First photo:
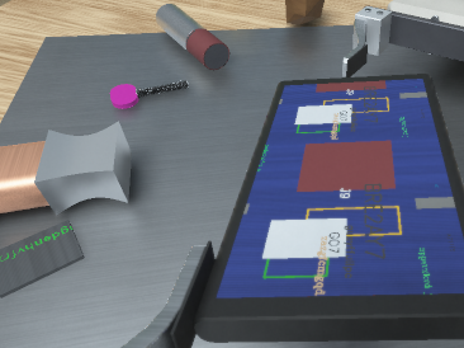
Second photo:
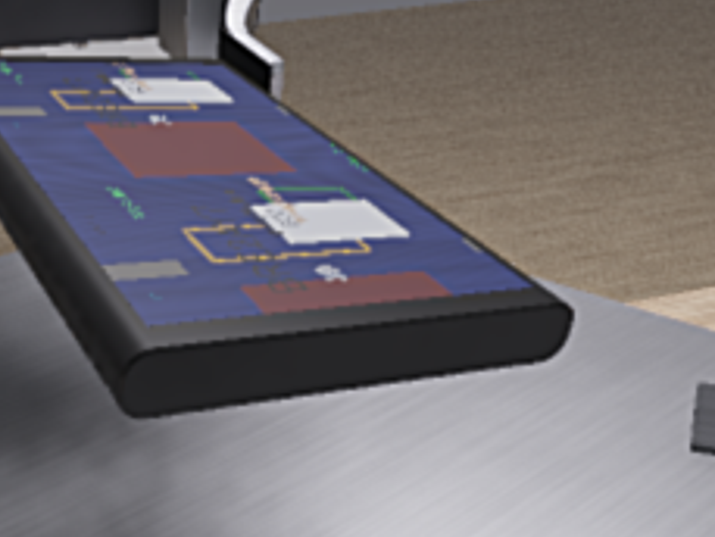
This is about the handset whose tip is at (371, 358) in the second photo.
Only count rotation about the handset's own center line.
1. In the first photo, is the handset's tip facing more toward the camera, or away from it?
Away
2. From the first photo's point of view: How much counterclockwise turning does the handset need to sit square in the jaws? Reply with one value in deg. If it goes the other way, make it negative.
-5
